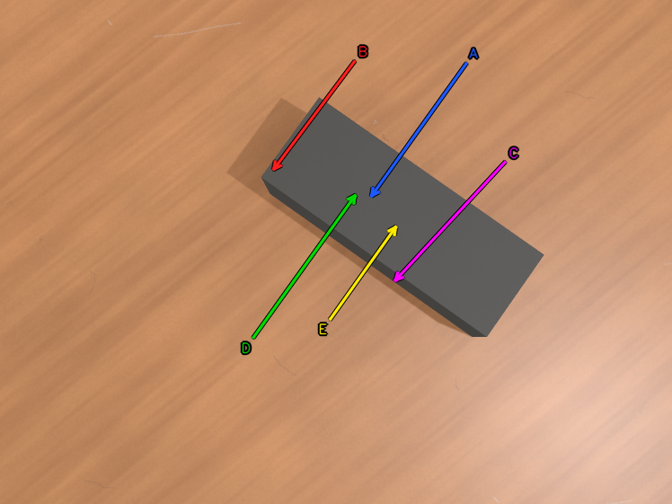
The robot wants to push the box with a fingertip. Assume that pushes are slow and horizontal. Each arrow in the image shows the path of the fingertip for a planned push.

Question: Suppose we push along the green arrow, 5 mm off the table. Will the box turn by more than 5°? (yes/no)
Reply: yes
